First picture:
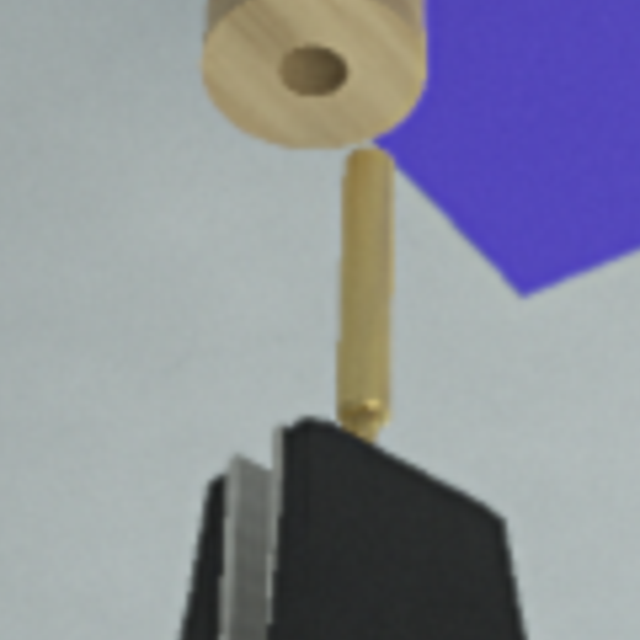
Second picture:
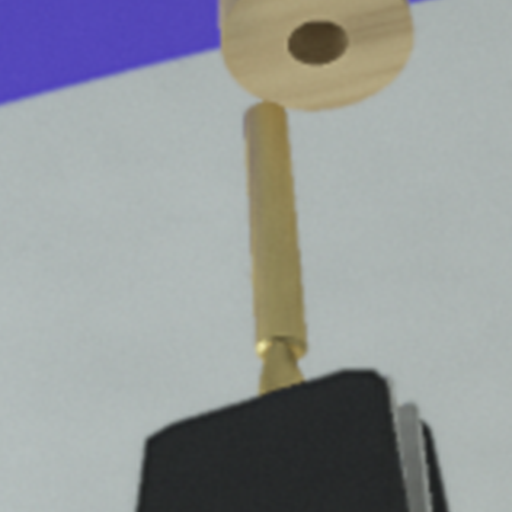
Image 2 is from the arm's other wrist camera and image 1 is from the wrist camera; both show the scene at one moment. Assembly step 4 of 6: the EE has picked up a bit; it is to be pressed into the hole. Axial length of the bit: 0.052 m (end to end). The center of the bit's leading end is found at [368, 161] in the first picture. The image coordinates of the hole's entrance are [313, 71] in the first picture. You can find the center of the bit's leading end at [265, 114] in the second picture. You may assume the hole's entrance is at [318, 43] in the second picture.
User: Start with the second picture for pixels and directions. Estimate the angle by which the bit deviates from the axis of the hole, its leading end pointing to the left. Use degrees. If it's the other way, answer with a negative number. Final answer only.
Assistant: 0

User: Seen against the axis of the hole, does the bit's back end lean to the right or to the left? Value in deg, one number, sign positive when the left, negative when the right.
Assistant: 0

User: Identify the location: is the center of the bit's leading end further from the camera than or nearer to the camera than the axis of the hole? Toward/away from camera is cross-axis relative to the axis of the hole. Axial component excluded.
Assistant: Further

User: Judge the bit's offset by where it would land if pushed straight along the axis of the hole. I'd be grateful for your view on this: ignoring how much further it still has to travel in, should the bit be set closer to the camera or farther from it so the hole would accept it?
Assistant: closer

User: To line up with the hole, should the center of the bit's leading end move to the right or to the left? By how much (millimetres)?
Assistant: 5 mm right

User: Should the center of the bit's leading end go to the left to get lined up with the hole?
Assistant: No
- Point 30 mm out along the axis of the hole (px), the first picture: [302, 399]
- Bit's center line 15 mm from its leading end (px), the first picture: [365, 320]
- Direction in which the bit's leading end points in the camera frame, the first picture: [0.02, -0.84, 0.54]
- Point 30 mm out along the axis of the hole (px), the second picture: [353, 346]
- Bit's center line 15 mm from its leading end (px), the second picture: [275, 259]
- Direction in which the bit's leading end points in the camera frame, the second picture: [-0.01, -0.81, 0.59]
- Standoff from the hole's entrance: 6 mm
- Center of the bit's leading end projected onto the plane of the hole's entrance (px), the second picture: [261, 67]
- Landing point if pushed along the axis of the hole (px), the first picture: [369, 107]
